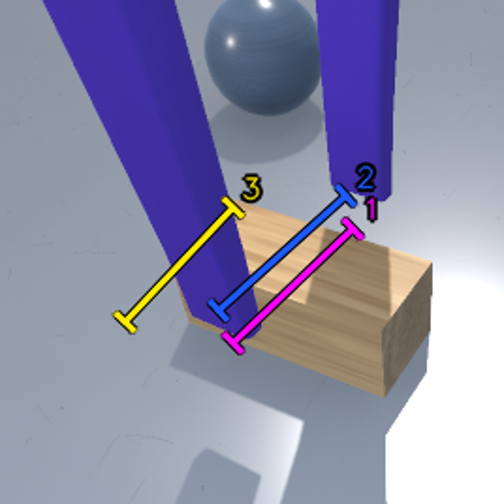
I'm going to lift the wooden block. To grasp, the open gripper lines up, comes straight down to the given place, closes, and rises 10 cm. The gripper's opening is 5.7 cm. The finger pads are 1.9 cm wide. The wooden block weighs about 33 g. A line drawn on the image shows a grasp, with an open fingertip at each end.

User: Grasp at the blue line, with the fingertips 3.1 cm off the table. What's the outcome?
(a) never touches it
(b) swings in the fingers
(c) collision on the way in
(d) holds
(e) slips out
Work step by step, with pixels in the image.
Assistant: Open fingertips: (218, 310) and (345, 195)
Way in: clear.
Between the pads: nothing. They close 0.4 cm short of it.
Answer: a
